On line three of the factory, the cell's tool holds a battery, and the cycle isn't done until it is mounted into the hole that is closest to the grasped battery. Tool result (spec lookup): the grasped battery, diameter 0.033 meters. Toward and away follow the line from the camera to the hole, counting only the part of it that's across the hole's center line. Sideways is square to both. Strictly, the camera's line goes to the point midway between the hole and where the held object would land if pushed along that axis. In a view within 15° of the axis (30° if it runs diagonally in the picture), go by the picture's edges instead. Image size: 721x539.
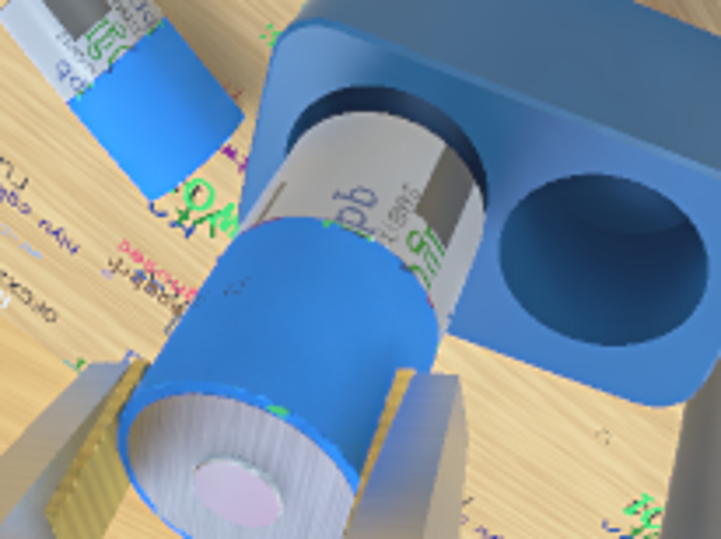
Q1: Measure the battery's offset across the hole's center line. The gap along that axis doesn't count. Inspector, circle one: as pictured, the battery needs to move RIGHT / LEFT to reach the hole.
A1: Left
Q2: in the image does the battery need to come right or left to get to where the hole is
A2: left
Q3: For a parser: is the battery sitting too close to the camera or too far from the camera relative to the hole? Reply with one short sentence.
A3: It is too close to the camera.
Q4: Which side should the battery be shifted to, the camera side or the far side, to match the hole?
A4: The far side, 2.9 mm.
